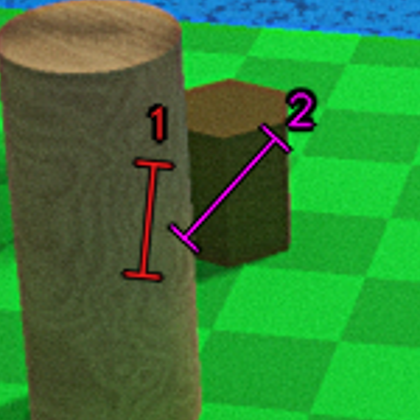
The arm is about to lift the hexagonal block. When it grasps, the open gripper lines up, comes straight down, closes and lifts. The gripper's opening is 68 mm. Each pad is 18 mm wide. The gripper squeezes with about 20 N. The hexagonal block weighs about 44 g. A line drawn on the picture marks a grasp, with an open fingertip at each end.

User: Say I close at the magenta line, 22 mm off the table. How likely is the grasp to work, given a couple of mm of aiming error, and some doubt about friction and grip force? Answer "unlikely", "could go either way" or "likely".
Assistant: likely
